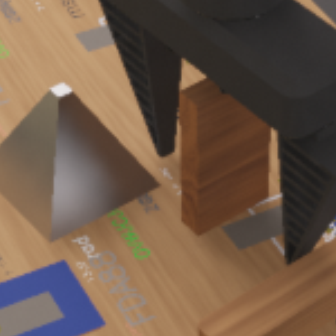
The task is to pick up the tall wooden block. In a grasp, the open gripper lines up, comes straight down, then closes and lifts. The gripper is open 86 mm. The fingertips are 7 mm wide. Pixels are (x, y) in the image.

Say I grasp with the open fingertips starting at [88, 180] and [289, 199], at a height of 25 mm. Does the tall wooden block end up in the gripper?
No
